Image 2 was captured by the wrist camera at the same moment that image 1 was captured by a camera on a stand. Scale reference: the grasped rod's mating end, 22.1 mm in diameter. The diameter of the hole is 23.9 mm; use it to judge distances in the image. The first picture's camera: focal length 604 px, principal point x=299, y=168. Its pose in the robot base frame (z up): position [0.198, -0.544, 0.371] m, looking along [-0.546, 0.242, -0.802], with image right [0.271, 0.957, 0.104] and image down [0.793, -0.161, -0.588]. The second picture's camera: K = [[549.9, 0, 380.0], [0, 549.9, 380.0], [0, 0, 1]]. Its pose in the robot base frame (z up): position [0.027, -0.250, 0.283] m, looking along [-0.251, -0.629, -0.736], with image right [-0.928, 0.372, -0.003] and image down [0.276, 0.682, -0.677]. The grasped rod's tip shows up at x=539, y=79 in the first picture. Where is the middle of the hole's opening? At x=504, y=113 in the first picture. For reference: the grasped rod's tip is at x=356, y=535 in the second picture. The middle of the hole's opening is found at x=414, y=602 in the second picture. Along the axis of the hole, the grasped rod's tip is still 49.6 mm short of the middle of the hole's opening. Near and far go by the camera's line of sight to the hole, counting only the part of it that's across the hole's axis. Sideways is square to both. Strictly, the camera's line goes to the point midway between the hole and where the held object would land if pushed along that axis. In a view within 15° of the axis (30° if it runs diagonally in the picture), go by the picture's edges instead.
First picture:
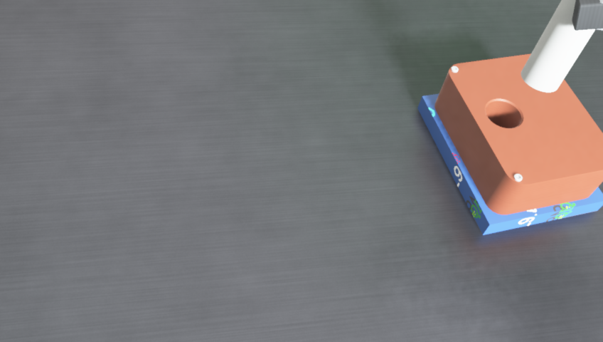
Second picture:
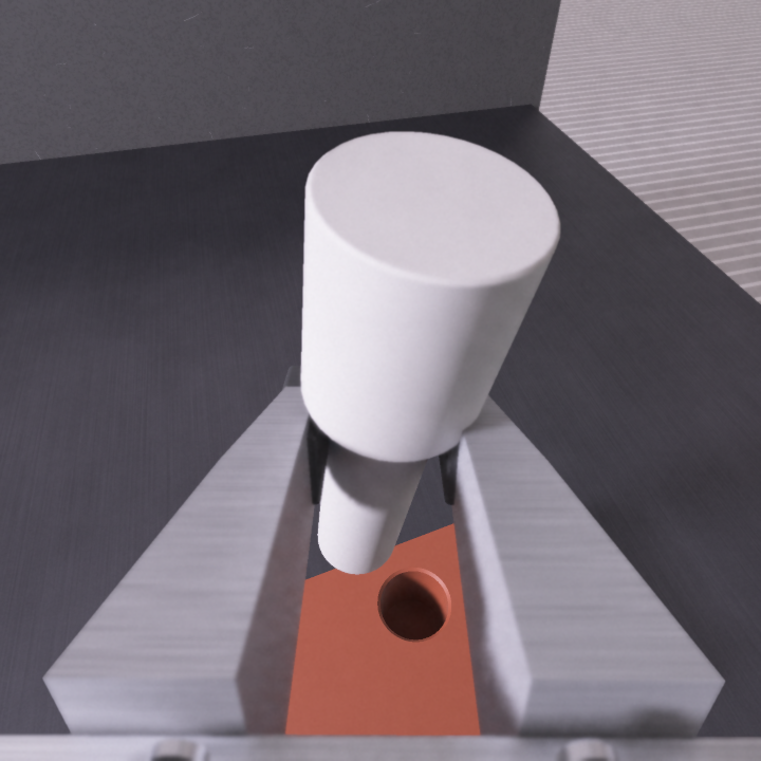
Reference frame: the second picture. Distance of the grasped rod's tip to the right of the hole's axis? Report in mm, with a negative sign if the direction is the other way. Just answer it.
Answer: -18.4
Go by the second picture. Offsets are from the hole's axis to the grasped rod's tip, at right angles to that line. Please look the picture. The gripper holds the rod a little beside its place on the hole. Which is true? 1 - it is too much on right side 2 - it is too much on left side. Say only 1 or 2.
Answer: 2
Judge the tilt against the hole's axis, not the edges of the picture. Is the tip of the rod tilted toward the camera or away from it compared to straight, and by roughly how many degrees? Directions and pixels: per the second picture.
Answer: Away from the camera, 4°
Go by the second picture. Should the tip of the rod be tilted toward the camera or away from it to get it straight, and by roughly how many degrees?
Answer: Toward the camera, 4°
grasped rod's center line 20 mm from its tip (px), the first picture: x=556, y=51
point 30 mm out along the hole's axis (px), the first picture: x=522, y=81
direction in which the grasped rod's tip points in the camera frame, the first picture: [-0.18, 0.67, 0.71]
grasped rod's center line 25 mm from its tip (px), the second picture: x=366, y=494
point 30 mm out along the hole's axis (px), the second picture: x=418, y=566
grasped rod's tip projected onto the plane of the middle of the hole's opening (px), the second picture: x=361, y=602
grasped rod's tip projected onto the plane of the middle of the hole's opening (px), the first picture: x=506, y=134
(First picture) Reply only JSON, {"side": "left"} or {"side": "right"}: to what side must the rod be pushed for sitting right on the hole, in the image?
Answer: {"side": "left"}
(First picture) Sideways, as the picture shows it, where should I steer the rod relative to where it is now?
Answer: Further left
